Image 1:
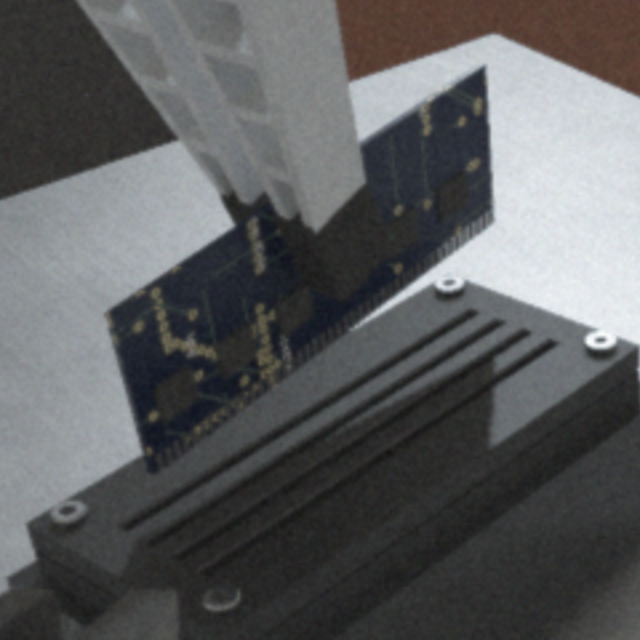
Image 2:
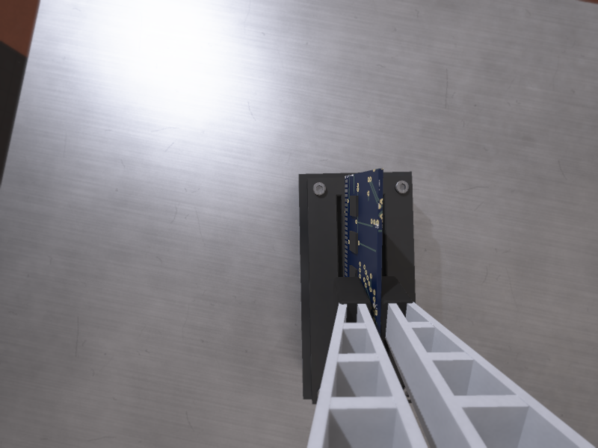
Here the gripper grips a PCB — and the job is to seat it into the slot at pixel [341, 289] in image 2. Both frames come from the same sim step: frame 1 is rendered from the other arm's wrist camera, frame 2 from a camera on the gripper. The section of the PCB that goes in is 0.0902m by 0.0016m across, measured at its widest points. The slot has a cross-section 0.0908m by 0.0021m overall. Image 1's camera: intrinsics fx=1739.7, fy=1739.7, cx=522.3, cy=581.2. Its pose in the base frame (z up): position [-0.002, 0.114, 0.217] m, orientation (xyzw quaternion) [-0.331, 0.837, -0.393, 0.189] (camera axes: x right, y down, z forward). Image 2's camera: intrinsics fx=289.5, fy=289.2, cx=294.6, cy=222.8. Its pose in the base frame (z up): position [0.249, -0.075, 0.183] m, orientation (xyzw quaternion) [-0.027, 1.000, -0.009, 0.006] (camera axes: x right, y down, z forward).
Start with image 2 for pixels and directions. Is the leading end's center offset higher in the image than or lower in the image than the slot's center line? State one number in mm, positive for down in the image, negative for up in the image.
-7.0
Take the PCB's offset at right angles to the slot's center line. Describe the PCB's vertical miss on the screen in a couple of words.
Too far up
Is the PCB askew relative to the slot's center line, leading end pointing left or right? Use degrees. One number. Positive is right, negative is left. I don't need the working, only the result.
-8
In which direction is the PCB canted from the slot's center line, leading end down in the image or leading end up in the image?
up
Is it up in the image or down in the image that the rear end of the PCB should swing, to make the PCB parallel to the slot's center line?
up
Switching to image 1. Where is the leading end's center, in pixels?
x=333, y=339
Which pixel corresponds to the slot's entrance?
x=312, y=410
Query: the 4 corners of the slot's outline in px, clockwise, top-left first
x=127, y=520, x=464, y=313, x=472, y=316, x=135, y=525
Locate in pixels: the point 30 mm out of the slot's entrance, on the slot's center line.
x=290, y=267
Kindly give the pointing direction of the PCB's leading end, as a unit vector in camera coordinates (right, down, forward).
[0.03, 0.67, 0.75]
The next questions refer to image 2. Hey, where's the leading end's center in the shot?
x=346, y=279
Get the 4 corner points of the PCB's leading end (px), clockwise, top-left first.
x=344, y=181, x=348, y=181, x=347, y=370, x=344, y=370
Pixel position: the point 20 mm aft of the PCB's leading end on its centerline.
x=362, y=294
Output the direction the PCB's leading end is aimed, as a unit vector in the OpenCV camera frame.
[-0.12, -0.10, 0.99]
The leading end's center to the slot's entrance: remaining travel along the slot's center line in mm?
12.1 mm
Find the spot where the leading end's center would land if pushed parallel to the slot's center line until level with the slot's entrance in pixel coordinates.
x=342, y=274
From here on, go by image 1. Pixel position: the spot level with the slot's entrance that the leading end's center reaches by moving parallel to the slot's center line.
x=341, y=395
